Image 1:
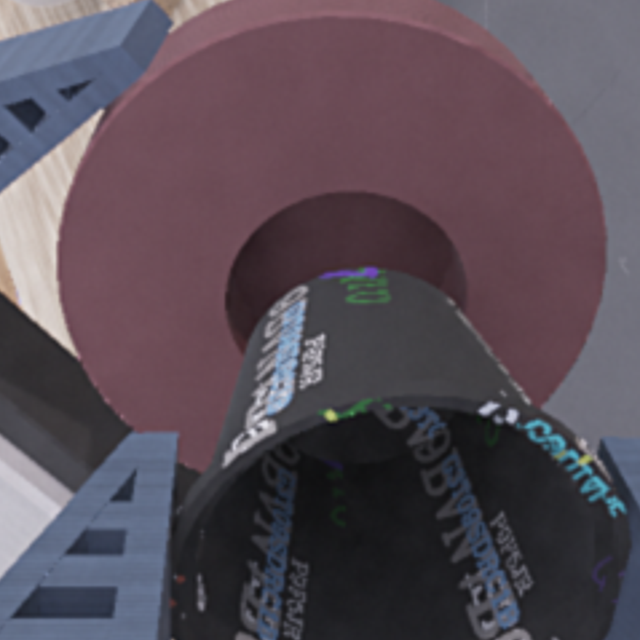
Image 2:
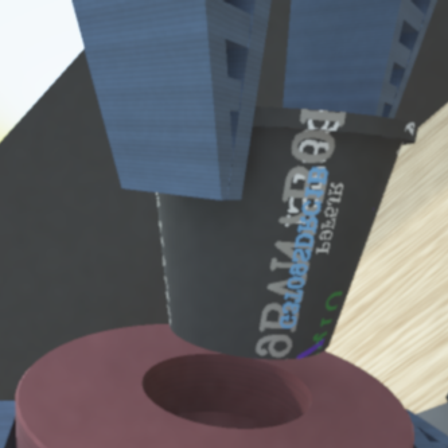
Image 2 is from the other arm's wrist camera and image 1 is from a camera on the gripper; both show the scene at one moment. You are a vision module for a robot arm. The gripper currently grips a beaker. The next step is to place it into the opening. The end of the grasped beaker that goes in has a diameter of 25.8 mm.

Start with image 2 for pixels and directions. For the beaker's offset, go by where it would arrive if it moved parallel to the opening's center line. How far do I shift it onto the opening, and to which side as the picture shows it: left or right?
2.8 mm to the left
